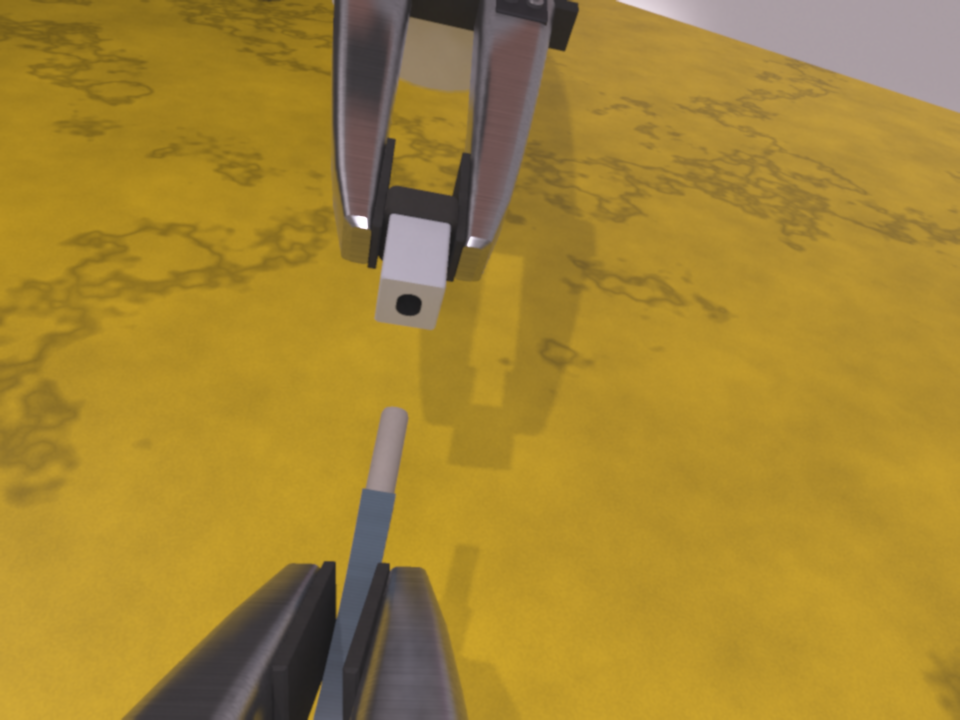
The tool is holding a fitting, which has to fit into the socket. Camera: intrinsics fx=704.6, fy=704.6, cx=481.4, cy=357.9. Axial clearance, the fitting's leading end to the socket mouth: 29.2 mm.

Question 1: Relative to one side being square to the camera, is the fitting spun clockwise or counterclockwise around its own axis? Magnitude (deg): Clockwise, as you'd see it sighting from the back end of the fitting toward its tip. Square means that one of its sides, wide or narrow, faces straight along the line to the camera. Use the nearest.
2° counterclockwise
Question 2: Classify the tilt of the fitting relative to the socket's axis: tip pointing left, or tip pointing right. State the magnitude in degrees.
4° right
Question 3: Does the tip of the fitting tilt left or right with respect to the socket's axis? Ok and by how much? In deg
4° right
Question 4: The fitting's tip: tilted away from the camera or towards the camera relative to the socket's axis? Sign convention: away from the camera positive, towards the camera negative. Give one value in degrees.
-4
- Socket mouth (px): (408, 305)
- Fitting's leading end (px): (395, 414)
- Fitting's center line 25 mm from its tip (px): (372, 531)
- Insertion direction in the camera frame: [0.04, -0.82, 0.57]
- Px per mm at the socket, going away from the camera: 2.7
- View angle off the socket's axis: 52°
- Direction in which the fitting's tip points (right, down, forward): [0.12, -0.85, 0.51]
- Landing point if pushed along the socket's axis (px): (408, 305)
